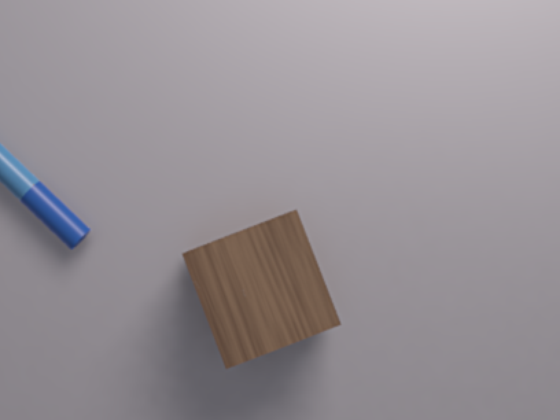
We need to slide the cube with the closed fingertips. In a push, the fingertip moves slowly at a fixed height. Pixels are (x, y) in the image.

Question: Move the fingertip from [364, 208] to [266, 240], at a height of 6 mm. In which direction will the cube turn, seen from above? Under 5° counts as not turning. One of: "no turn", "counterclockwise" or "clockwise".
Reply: counterclockwise

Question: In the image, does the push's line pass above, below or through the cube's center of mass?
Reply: Above it

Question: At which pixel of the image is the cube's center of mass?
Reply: [260, 285]

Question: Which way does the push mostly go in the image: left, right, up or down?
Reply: left
